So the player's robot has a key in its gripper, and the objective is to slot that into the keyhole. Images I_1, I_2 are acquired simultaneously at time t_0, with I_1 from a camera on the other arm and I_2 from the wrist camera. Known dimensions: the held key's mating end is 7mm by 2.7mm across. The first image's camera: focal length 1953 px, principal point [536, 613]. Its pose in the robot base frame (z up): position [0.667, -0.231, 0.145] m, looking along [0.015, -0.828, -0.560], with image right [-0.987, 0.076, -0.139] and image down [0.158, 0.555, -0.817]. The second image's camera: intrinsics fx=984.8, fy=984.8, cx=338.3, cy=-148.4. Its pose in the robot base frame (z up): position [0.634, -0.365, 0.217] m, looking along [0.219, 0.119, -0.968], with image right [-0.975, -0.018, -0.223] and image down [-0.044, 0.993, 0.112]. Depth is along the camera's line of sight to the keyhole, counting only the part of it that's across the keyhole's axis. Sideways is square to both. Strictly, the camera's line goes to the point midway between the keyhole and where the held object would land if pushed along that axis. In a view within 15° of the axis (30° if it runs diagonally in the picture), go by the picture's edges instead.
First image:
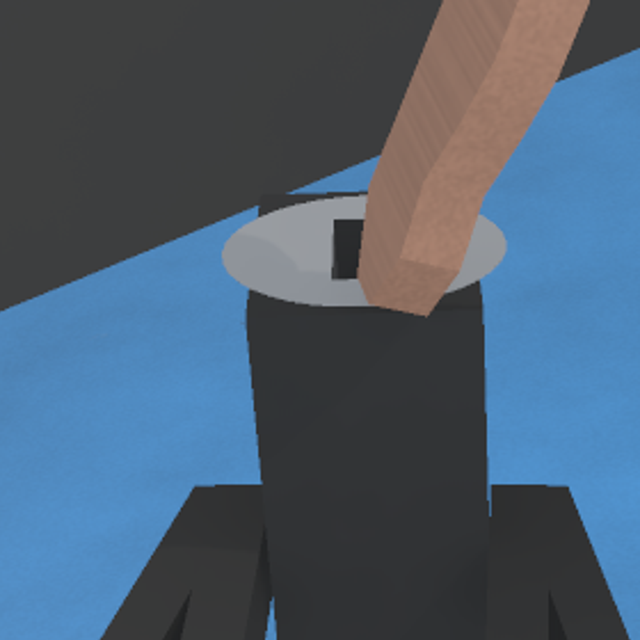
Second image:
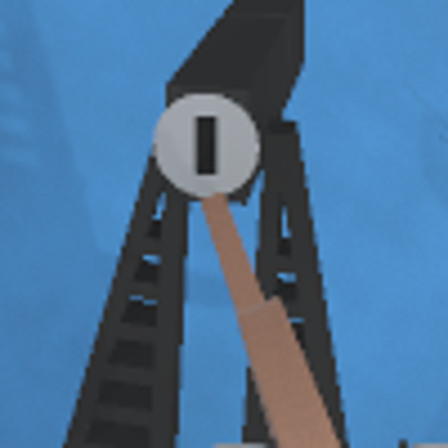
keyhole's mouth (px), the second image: [206, 145]
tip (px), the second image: [213, 207]
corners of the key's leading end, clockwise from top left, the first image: [357, 276], [415, 289], [427, 316], [368, 304]
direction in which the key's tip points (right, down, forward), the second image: [-0.31, -0.19, 0.93]
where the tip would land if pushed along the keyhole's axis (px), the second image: [215, 204]
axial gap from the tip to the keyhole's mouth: 0.8 mm
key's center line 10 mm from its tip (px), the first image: [480, 88]

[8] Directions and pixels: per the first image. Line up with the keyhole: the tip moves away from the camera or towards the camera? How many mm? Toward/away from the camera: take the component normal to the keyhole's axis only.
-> 7.4 mm away

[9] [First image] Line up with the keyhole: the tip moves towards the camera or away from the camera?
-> away
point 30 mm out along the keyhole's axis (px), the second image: [131, 276]
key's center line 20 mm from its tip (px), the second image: [250, 310]
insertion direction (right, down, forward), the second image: [0.09, -0.10, 0.99]

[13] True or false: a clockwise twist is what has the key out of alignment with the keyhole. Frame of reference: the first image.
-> False

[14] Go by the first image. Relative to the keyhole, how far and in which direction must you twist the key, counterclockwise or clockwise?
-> Twist it 15° clockwise.
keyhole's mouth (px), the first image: [364, 248]
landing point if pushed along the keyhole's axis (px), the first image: [393, 313]
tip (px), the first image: [392, 296]

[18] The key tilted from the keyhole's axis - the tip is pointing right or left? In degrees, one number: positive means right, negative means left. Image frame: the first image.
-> -23

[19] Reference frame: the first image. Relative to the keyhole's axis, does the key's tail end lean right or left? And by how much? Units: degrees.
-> 23° right

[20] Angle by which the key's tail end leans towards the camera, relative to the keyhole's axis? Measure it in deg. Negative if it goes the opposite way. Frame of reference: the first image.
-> 6

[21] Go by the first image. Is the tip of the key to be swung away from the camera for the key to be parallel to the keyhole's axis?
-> no

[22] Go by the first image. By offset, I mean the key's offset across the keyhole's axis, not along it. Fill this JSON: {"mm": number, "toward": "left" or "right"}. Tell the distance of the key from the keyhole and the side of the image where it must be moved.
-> {"mm": 1.1, "toward": "left"}

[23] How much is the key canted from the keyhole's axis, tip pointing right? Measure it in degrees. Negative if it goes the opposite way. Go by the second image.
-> -23

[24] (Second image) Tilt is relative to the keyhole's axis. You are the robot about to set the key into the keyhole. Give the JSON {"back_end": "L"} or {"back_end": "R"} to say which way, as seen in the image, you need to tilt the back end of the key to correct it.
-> {"back_end": "L"}

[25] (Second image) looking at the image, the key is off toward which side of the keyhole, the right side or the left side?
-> the right side

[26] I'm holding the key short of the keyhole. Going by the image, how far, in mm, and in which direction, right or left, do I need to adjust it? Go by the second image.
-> 4.3 mm, left
